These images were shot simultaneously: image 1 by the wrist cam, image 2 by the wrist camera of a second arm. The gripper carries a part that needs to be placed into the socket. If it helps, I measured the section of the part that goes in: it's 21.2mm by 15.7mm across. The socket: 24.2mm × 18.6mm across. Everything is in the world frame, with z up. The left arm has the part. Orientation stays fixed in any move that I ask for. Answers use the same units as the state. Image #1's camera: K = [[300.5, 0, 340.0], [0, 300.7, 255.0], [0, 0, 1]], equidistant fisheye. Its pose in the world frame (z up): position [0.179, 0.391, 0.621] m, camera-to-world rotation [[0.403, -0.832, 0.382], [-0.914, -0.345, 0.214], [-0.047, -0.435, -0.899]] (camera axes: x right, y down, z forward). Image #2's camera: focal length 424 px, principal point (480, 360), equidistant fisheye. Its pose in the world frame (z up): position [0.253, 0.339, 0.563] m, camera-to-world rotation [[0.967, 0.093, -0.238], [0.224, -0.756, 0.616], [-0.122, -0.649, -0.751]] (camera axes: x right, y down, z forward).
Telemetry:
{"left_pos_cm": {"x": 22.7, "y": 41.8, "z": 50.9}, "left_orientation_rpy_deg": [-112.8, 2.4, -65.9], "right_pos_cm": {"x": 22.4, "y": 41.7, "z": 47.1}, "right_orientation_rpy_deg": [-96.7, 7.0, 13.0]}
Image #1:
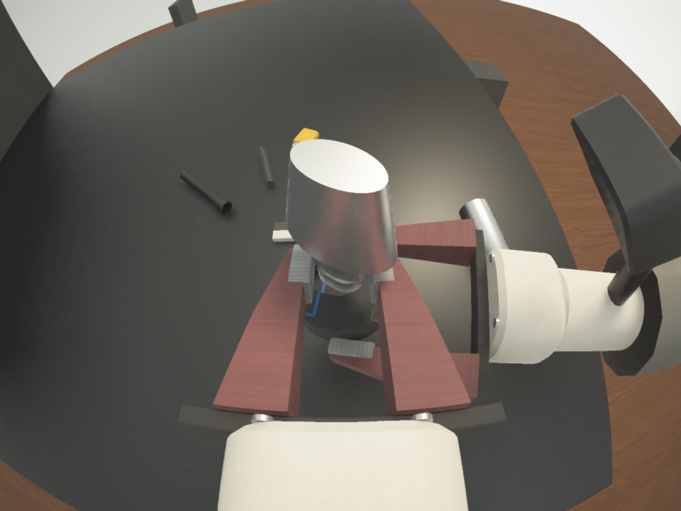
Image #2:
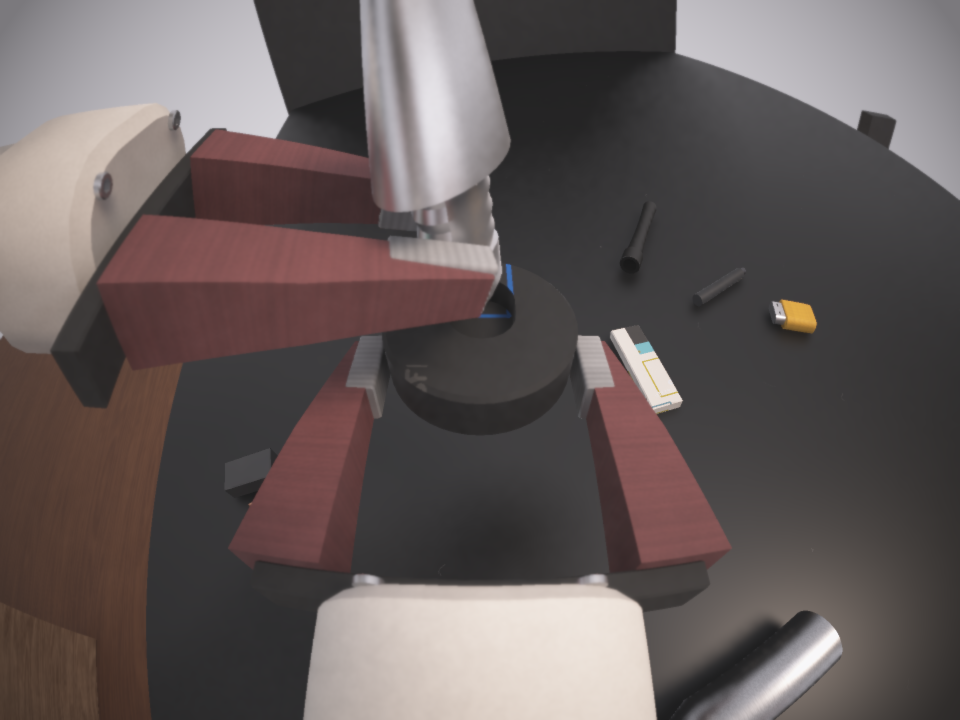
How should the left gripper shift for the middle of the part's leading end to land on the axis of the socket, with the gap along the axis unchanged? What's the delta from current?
{"x": 0.3, "y": 0.5, "z": 0.0}

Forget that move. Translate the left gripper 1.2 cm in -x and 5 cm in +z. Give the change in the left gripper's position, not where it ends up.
{"x": -1.2, "y": 0.0, "z": 5.0}
